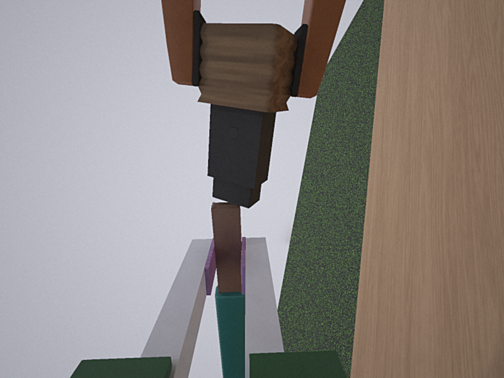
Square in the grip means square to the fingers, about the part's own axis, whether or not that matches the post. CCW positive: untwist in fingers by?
+28°
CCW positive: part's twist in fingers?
-28°
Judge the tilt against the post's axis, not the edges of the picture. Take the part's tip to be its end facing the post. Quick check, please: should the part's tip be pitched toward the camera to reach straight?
No
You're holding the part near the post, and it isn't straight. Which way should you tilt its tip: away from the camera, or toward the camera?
away
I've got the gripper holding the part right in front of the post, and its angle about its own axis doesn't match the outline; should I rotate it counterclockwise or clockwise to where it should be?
Rotate it 28° counterclockwise.
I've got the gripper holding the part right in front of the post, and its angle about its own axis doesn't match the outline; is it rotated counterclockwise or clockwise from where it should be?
It's rotated 28° clockwise from where it should be.
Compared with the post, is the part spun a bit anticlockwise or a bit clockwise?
clockwise
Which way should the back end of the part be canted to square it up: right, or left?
It should be canted left.
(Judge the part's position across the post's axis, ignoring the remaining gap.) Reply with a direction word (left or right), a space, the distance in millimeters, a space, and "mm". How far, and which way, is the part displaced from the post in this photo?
right 4 mm
